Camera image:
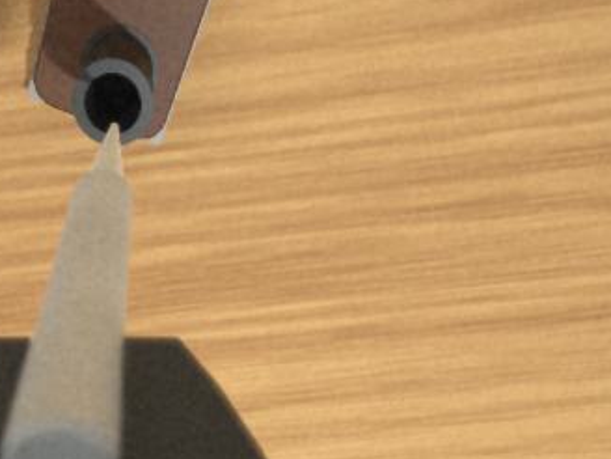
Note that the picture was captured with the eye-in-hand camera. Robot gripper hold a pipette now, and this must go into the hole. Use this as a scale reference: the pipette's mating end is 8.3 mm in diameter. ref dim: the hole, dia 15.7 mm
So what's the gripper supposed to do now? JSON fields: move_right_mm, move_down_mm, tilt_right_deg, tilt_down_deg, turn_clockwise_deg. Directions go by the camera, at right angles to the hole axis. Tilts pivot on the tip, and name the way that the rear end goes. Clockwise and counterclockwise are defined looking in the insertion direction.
{"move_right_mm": -1.6, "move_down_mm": 0.5, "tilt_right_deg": 0, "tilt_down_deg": 0, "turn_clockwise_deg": 0}
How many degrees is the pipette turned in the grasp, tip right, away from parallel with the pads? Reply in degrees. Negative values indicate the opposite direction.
-0.2
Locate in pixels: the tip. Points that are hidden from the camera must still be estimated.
[114, 126]
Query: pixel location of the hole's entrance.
[112, 104]
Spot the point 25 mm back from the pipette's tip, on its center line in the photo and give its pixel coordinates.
[109, 156]
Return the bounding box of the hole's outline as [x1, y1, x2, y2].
[84, 72, 141, 134]
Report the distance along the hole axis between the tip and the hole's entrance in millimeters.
Can't tell exactly when looking along the axis: probably 18 to 39 mm. A side view would settle it.
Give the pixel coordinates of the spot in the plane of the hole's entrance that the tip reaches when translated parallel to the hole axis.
[118, 102]
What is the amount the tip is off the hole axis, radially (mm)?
1.7 mm
